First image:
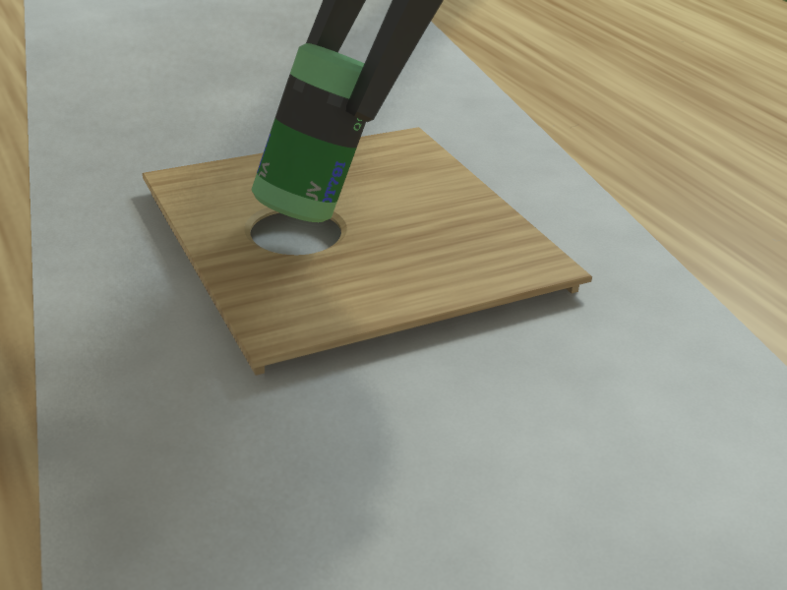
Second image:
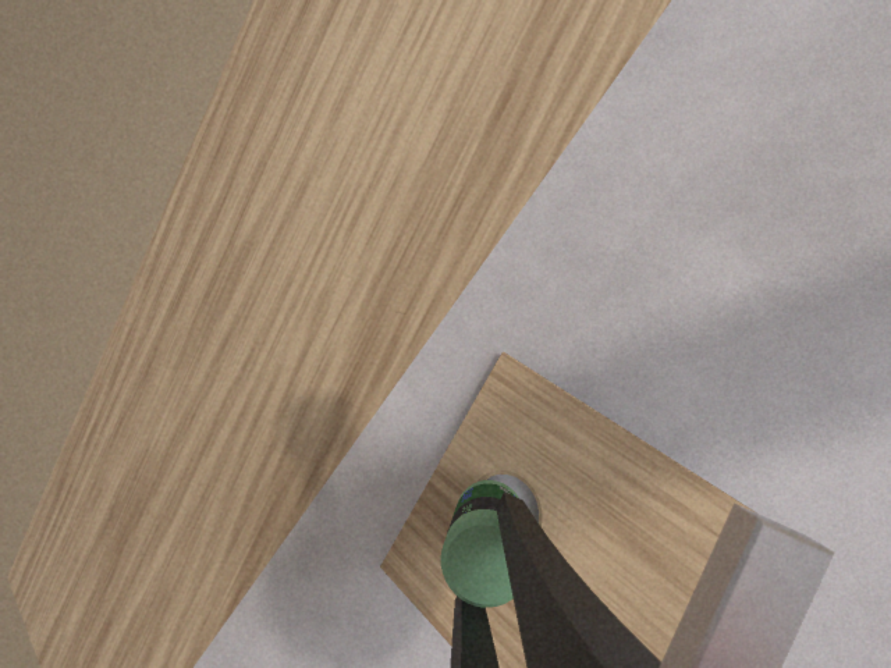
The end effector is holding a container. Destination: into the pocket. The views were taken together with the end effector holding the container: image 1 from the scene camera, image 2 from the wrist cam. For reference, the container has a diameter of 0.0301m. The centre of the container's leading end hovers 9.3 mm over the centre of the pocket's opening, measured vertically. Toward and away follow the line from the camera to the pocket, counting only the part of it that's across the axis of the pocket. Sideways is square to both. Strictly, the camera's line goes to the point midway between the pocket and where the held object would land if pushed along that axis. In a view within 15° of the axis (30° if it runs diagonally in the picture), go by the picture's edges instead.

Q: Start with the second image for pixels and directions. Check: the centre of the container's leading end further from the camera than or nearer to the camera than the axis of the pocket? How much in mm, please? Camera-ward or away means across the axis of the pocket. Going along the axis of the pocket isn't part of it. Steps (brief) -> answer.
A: The second image: leading end at (489, 512), pocket at (503, 511)
The first image: leading end at (290, 207), pocket at (295, 227)
Let g be the gap along the axis, d the offset away from the second image's camera, and s the offset downward in the second image
s ≈ -1.6 mm
In the second image it looks 6.0 mm out along the axis: 0.44 g + 0.9 d + 0.01 s = 6.0
In the first image it looks 7.1 mm out along the axis: 0.86 g - 0.49 d - 0.11 s = 7.1
Solving: g = 9.3 mm, d = 2.1 mm
=> 2.1 mm further
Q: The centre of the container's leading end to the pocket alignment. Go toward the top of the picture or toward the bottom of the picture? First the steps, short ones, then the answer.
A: Leading end at (489, 512), pocket at (503, 511)
Gap along the axis ≈ 9.3 mm
Pushed straight in, it lands at (498, 509)
Its miss has a component of 3.6 px toward the top of the picture
Scale that way ≈ 2.31 px/mm
Offset = 3.6 / 2.31 = 1.6 mm
=> Down
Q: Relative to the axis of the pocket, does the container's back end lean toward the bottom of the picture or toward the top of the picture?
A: Down
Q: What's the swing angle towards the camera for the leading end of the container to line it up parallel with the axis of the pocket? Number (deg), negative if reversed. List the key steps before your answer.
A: Leading end at (489, 512)
50 mm back along its center line: (484, 557)
If it were straight, that would be at (429, 535)
The difference has a component of 39.1 px nearer to the camera
At about 2.4 px/mm, that's 39.1 / 2.4 = 16.3 mm
Its back end leans asin(16.3 / 50) = 19° that way, so its leading end points further from the camera
=> 19
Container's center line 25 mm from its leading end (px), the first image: (312, 141)
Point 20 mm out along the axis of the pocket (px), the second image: (484, 519)
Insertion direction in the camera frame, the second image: [0.51, 0.14, 0.85]
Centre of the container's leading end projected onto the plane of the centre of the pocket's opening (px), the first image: (290, 230)
